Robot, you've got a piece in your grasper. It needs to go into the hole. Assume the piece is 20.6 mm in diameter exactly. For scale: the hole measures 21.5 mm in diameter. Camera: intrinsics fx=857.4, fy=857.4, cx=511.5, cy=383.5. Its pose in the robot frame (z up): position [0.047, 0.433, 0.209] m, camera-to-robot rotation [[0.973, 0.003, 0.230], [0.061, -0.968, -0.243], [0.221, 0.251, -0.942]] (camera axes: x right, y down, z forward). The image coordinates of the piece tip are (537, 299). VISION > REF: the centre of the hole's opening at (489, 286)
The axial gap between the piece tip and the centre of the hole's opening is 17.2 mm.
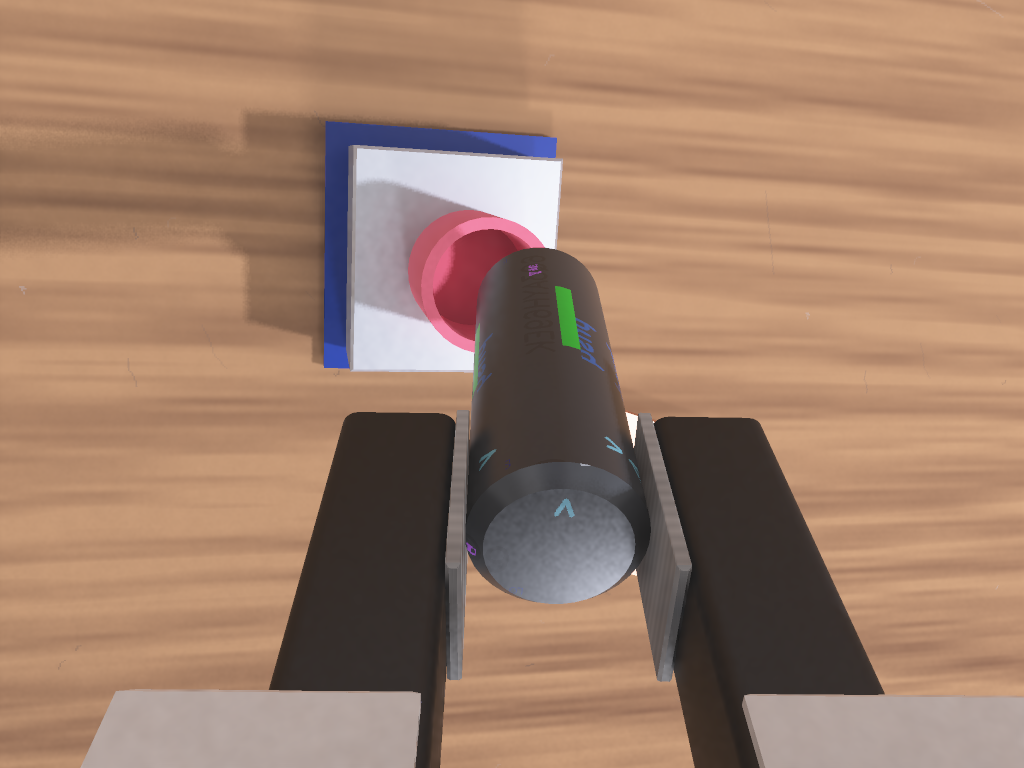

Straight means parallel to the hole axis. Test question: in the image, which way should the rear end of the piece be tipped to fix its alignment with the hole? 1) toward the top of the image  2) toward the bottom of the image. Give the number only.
1
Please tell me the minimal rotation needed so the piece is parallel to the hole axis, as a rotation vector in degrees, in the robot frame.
[-17, 11, 0]
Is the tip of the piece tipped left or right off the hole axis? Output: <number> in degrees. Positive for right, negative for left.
11.6
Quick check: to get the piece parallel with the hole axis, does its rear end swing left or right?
Right
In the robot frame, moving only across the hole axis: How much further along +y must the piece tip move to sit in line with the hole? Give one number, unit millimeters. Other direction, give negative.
0
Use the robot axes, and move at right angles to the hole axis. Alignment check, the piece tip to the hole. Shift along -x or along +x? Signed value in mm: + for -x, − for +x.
5
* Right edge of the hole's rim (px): (544, 285)
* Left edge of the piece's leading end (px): (489, 296)
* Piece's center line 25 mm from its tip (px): (544, 374)
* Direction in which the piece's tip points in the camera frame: [-0.01, -0.52, 0.85]
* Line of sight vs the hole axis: 14.0°
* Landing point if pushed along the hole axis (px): (514, 285)
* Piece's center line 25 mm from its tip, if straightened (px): (581, 326)
